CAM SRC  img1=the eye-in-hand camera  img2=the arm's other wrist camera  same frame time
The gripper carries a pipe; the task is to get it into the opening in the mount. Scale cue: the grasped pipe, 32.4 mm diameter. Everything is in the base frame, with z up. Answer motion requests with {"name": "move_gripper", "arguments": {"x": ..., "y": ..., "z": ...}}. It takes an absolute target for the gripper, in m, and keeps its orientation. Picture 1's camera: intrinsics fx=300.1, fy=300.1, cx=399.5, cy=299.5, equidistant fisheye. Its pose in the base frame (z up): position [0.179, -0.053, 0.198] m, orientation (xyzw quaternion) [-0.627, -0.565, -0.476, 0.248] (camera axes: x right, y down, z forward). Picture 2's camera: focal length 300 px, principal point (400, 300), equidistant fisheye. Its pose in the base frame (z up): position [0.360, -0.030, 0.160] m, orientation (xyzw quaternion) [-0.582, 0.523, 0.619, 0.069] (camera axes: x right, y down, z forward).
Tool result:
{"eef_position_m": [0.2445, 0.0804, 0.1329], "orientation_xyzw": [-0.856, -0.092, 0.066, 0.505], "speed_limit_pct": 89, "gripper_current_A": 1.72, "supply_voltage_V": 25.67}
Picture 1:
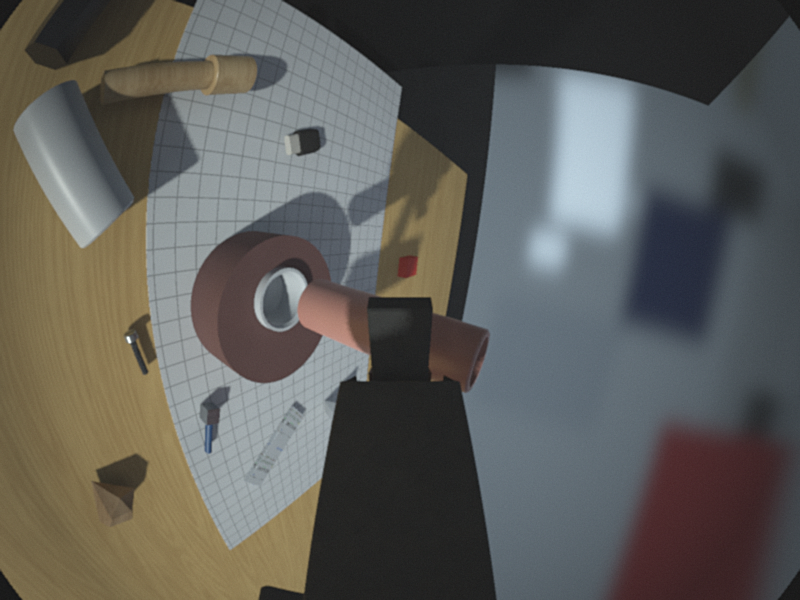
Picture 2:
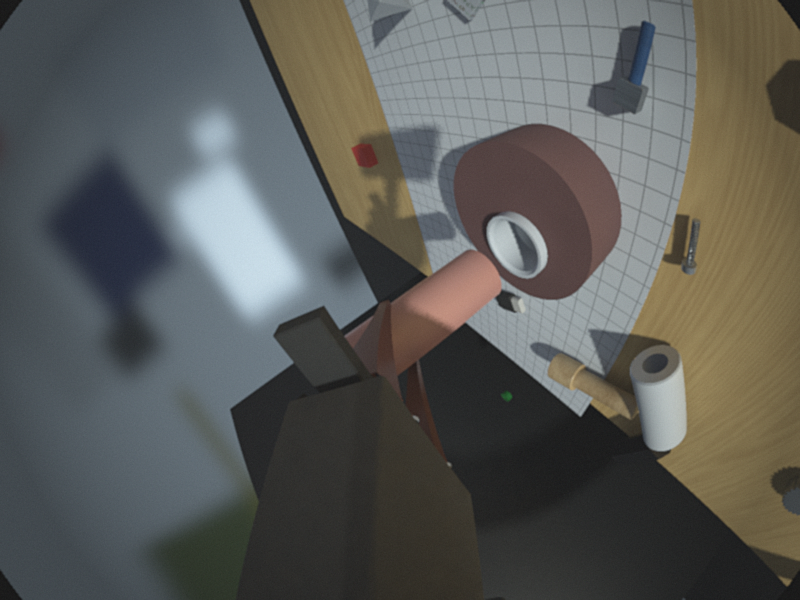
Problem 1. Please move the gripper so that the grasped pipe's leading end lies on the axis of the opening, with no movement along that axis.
{"name": "move_gripper", "arguments": {"x": 0.2477, "y": 0.0774, "z": 0.1329}}
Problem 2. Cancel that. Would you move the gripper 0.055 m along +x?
{"name": "move_gripper", "arguments": {"x": 0.2995, "y": 0.0804, "z": 0.1329}}
